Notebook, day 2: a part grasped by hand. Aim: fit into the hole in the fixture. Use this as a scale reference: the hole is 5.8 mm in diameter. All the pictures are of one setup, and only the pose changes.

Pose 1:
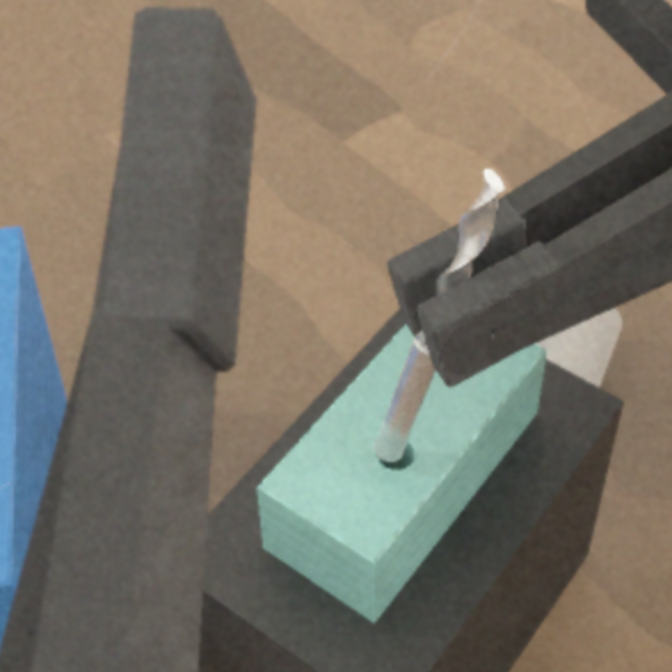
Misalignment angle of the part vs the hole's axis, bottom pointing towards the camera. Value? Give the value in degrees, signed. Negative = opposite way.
6
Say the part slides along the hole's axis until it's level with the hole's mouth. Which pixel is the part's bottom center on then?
[387, 460]
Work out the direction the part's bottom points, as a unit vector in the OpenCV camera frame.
[-0.26, 0.75, 0.61]

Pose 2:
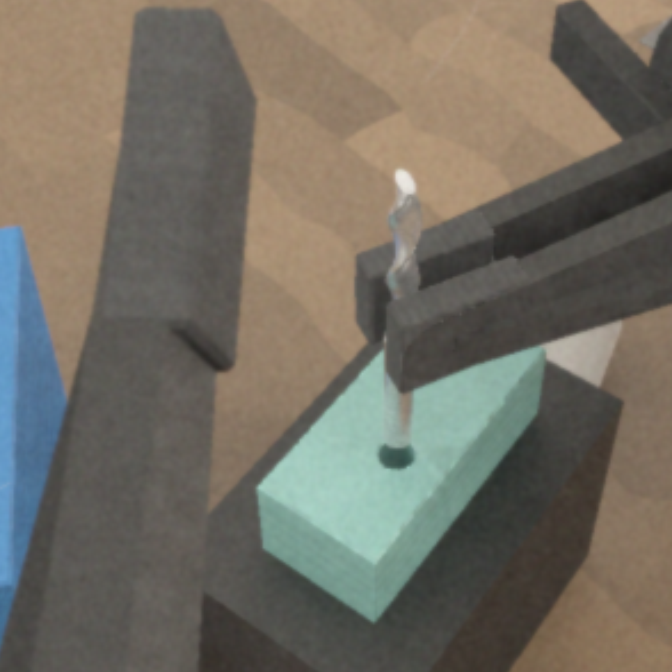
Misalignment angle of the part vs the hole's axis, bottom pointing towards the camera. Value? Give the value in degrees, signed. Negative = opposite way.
0
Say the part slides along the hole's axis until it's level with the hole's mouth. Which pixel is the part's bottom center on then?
[396, 453]
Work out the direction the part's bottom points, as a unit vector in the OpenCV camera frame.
[-0.02, 0.70, 0.71]
